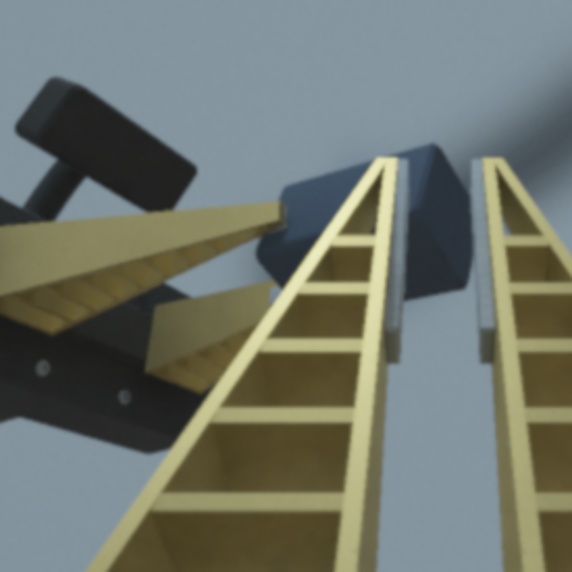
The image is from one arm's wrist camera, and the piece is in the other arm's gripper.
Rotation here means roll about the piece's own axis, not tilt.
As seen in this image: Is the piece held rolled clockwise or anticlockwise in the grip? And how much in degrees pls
17 deg clockwise
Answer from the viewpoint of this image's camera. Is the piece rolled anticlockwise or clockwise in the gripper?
Clockwise
